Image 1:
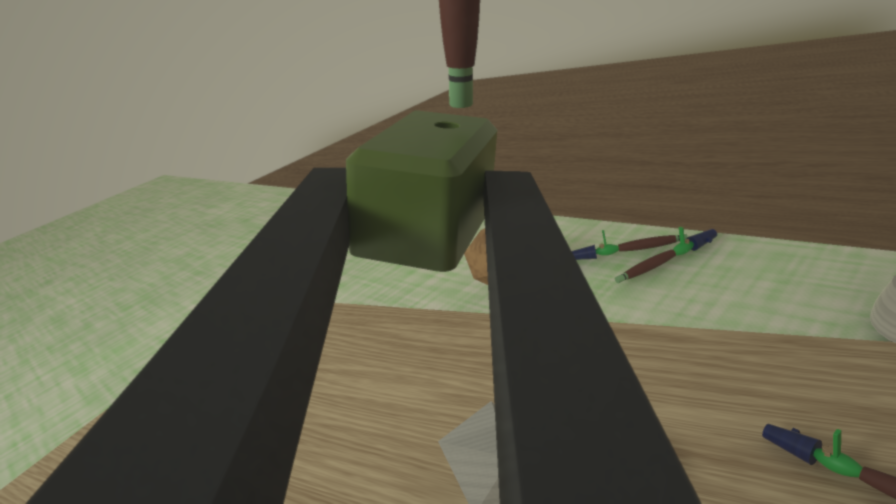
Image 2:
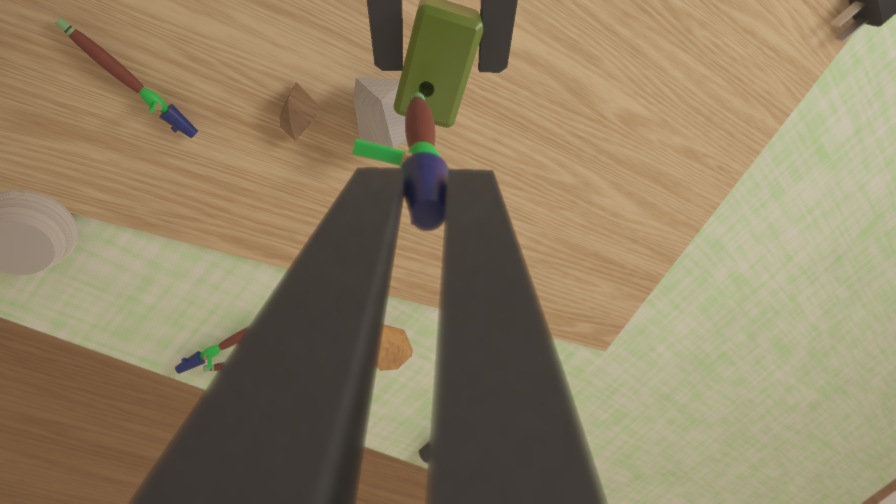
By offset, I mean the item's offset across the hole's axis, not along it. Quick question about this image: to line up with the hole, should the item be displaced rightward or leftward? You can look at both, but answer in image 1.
It should be displaced leftward.
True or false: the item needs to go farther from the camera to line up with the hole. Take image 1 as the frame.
False
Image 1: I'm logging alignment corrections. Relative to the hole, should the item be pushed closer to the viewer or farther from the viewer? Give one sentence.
It should be pushed closer to the viewer.
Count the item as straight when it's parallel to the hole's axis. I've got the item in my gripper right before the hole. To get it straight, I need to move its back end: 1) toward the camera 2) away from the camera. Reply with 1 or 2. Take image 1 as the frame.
2
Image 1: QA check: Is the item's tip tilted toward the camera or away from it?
The tip is tilted 4° away from the camera.
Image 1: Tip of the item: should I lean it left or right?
Left.
